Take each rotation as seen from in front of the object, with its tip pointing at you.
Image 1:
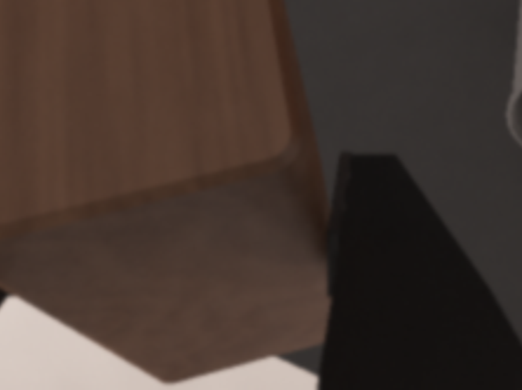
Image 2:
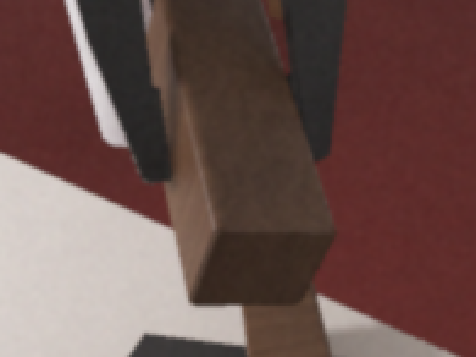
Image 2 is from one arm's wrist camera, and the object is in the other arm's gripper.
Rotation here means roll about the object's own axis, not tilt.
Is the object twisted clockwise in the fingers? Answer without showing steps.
Yes

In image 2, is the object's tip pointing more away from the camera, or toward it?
Toward
